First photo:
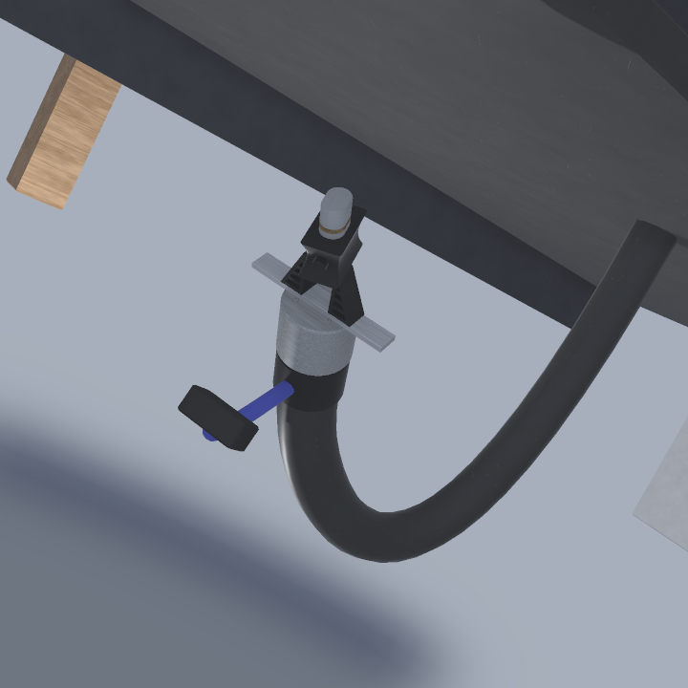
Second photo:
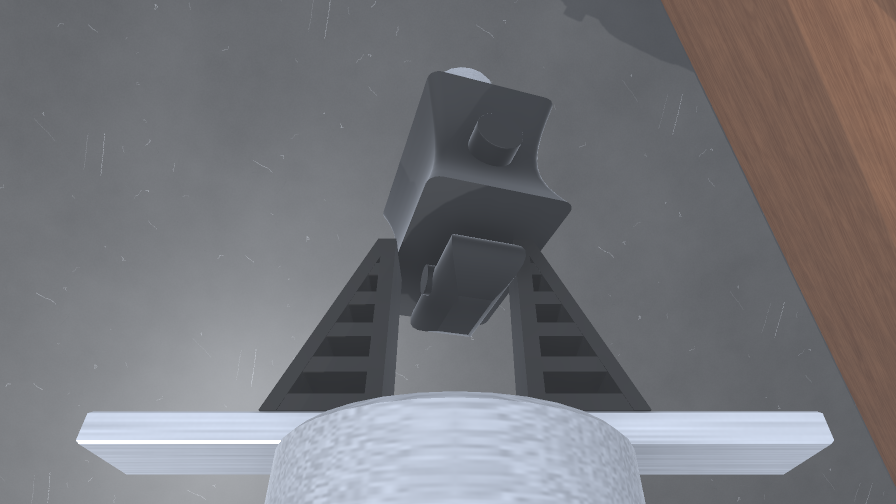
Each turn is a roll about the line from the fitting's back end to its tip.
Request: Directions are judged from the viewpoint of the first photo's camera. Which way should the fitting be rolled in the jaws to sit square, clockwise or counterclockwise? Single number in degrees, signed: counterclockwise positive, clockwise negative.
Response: -18
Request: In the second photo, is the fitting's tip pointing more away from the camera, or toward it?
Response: Away
